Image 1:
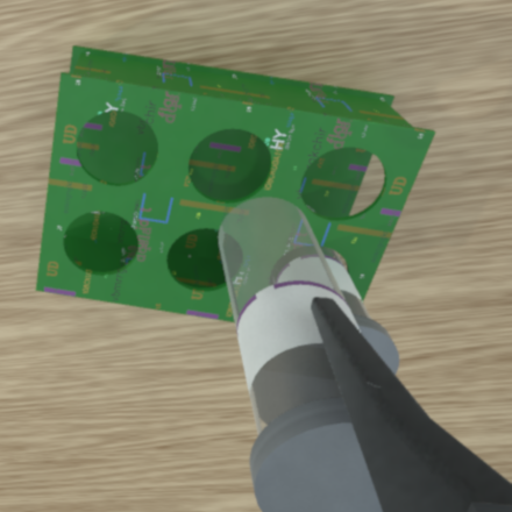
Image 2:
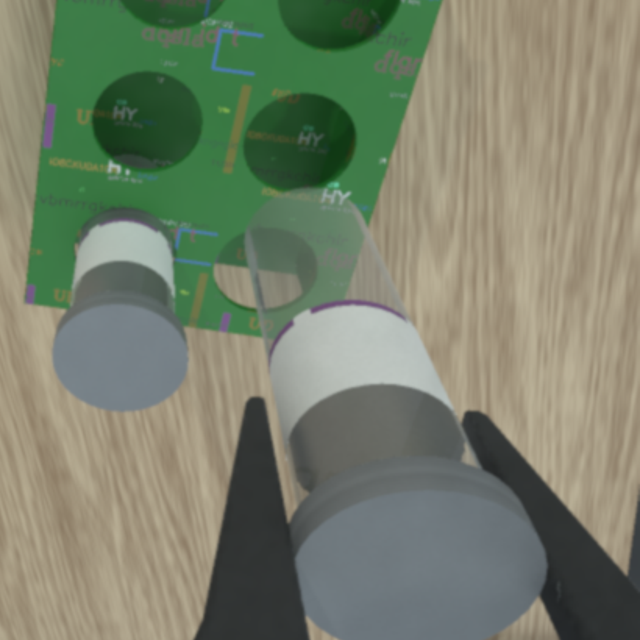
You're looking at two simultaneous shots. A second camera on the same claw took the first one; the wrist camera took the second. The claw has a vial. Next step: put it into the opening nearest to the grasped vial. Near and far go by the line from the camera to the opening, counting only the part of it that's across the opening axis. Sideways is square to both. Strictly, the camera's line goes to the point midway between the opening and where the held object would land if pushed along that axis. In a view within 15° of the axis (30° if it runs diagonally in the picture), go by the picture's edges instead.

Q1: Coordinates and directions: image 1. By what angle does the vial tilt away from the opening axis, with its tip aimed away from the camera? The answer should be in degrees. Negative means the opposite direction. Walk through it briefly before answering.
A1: If it were straight, the vial would be seen about 33° from end-on
It's seen about 33° from end-on
Its tail end leans 33 - 33 = 0°
Answer: 0

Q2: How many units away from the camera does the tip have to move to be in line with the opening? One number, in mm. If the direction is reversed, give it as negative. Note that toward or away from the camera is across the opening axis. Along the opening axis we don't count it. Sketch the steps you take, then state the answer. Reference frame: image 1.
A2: Image 1: tip at (262, 234), opening at (229, 167)
Image 2: tip at (304, 237), opening at (299, 144)
Let g be the gap along the axis, d the offset away from image 1's camera, and s the offset to the right in image 1
s ≈ 3.6 mm
In image 1 it looks 22.2 mm out along the axis: 0.45 g + 0.89 d - 0.02 s = 22.2
In image 2 it looks -6.5 mm across the axis (right is positive): -1.0 d - 0.06 s = -6.5
Solving: g = 37.1 mm, d = 6.3 mm
Answer: -6.3
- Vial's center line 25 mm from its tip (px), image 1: (279, 284)
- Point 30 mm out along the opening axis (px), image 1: (242, 208)
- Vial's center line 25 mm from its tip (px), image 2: (326, 305)
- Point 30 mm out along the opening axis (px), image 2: (321, 200)
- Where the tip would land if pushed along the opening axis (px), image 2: (279, 163)
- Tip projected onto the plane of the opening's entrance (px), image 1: (244, 179)

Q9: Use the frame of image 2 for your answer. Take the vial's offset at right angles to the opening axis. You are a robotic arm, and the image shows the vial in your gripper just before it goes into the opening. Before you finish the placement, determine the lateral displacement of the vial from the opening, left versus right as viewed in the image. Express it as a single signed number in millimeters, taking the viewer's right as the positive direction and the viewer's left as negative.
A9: -6.4 mm
